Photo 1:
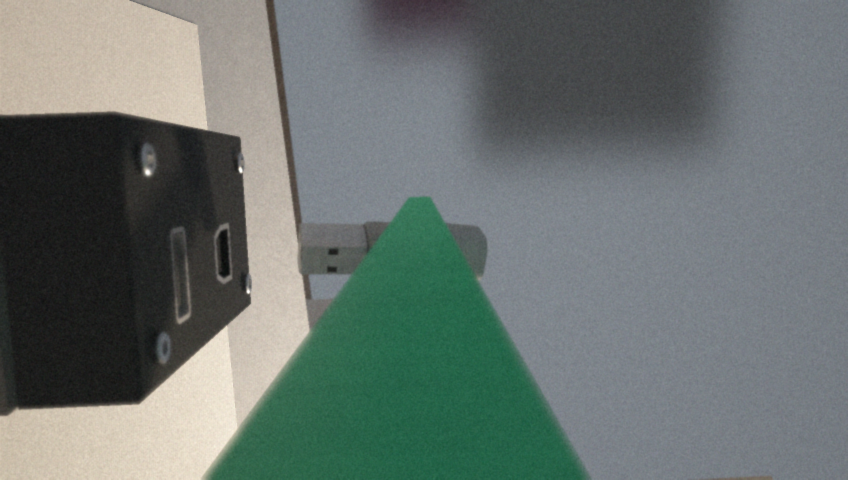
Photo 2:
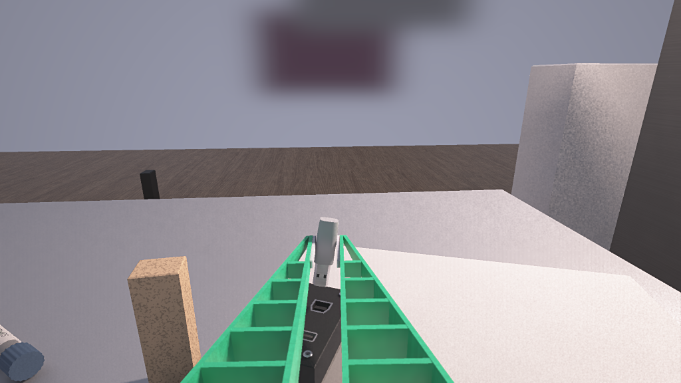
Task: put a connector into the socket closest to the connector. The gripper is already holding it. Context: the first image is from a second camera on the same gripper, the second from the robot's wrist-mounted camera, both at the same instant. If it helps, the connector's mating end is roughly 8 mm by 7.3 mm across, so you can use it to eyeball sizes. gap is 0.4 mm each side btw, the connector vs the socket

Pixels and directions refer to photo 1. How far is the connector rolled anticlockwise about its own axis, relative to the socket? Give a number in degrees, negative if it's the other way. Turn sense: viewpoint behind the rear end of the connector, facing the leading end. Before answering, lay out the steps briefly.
Across its leading end, its midline runs from (298, 270) to (300, 231)
Matched to the socket, that would run from (298, 273) to (299, 229)
So it's rolled about 20° anticlockwise
=> 20

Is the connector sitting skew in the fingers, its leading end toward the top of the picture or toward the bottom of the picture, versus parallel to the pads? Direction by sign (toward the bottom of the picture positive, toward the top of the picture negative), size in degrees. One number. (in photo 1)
-9

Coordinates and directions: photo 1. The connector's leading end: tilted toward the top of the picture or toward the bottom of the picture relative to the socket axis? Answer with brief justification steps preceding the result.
Leading end at (299, 251)
30 mm back along its center line: (457, 252)
If it were straight, that would be at (463, 244)
The difference has a component of 7.7 px toward the bottom of the picture
At about 5.32 px/mm, that's 7.7 / 5.32 = 1.4 mm
Its rear end leans asin(1.4 / 30) = 3° that way, so its leading end points toward the top of the picture
=> up

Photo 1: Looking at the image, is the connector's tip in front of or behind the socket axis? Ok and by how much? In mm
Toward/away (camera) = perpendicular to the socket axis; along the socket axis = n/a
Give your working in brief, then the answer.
Photo 1: leading end at (299, 251), socket at (223, 254)
Photo 2: leading end at (320, 283), socket at (320, 306)
Let g be the gap along the axis, d the offset away from photo 1's camera, and s the offset downward in photo 1
s ≈ 0.0 mm
In photo 1 it looks 13.2 mm out along the axis: 0.96 g + 0.27 d = 13.2
In photo 2 it looks 0.0 mm across the axis (right is positive): 0.49 d + 0.87 s = 0.0
Solving: g = 13.8 mm, d = 0.0 mm
=> 0.0 mm

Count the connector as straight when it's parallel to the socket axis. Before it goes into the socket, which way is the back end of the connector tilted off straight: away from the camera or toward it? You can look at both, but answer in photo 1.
The back end is tilted 13° away from the camera.

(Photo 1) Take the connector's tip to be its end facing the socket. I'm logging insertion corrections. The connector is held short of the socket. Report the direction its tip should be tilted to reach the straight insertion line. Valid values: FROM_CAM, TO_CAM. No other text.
FROM_CAM
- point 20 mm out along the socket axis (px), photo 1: (333, 249)
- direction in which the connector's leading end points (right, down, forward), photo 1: [-0.97, -0.01, -0.25]
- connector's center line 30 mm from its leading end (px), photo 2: (328, 227)
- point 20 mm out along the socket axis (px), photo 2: (320, 273)
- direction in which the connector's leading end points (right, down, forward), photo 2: [-0.14, 0.98, 0.13]
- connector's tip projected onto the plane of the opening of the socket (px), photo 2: (320, 306)
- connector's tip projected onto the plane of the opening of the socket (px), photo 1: (223, 254)

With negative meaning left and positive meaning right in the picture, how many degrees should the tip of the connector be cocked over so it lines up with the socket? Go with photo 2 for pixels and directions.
9°
